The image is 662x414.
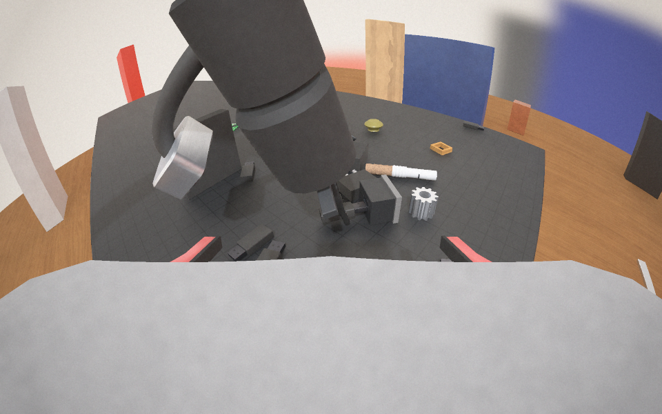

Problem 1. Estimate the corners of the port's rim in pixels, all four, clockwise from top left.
(363, 195), (368, 203), (368, 207), (363, 199)

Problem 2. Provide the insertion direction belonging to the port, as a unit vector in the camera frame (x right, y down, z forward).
[0.98, -0.16, 0.13]

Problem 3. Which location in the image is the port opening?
(365, 201)

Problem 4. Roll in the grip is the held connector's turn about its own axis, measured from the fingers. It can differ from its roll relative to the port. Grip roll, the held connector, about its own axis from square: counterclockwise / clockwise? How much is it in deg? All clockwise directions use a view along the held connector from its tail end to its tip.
Can't tell exactly from this view: somewhere between 20° counterclockwise and 56° counterclockwise. I'd look again from closer, or from another side.

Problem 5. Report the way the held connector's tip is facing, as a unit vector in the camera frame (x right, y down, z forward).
[0.97, -0.21, 0.10]

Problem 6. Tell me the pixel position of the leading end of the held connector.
(365, 205)

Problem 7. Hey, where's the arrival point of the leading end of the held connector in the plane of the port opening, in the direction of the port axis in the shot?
(365, 205)

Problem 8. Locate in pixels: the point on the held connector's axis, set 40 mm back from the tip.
(322, 215)

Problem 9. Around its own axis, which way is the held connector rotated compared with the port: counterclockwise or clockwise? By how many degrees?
Can't tell exactly from this view: probably between 5° clockwise and 31° counterclockwise. I'd look again from closer, or from another side.

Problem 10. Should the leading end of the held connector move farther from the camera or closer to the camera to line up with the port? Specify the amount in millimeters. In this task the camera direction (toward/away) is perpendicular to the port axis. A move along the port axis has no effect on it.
Unclear from this view: somewhere between 12.0 mm closer and 3.0 mm farther. A closer look or another angle would help.
